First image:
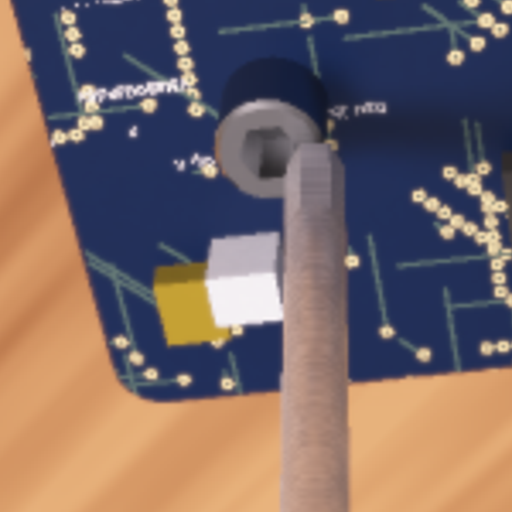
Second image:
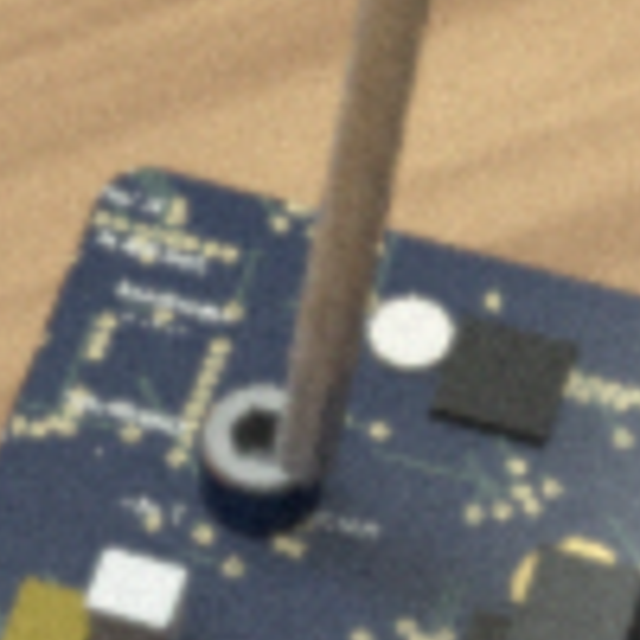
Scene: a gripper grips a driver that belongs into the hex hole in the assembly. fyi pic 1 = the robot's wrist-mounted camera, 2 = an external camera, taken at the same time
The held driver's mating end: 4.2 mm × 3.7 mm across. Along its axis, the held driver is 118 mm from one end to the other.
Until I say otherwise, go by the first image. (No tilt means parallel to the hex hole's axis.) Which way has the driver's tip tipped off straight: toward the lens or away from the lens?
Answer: Away from the lens, by 6.9°.
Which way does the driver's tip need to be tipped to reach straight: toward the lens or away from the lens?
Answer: Toward the lens, by 6.9°.
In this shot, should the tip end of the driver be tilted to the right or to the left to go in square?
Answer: It should be tilted to the right.
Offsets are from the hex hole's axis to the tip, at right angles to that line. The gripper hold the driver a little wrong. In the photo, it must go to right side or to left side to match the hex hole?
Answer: Left side
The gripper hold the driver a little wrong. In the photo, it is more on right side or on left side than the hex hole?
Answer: Right side
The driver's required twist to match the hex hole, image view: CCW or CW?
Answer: CCW
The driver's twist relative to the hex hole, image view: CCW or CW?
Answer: CW
